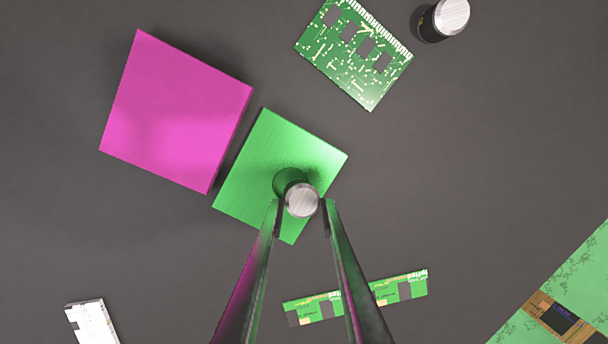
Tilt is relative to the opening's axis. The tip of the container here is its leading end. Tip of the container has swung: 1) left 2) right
1

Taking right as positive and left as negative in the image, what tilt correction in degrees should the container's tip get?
6°

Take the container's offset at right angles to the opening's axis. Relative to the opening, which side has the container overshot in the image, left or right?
Right

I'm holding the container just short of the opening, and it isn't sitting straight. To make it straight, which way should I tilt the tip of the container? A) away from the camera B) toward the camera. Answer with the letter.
B

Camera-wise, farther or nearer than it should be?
Farther

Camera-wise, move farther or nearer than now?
Nearer

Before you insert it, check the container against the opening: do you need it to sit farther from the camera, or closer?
Closer
